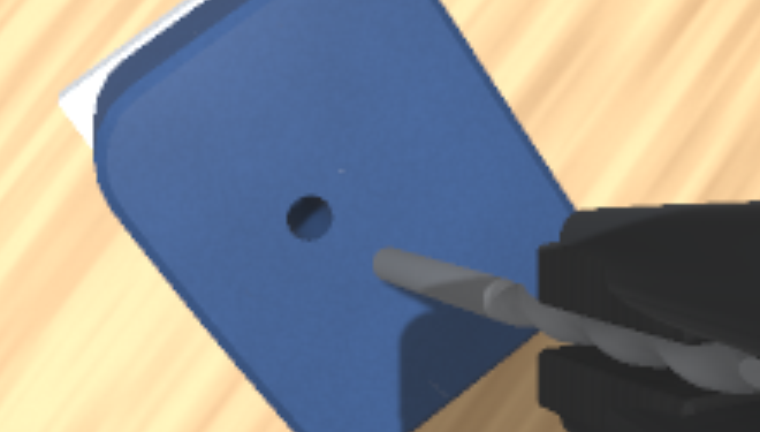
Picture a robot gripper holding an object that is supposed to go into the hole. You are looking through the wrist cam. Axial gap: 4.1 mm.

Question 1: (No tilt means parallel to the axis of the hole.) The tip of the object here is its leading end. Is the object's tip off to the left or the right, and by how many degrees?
The left, 7°
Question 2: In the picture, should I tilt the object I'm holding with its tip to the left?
No
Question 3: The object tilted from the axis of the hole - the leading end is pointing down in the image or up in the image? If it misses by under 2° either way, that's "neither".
down
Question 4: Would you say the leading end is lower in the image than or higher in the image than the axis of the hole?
lower
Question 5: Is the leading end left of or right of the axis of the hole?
right
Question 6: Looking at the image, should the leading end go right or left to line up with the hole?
left
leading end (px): [387, 263]
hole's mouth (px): [309, 218]
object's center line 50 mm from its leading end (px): [631, 338]
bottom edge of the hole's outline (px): [310, 241]
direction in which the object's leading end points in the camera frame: [-0.48, 0.02, 0.88]
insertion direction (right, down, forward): [-0.38, -0.13, 0.91]
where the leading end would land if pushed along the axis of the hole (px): [378, 254]
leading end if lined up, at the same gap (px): [316, 227]
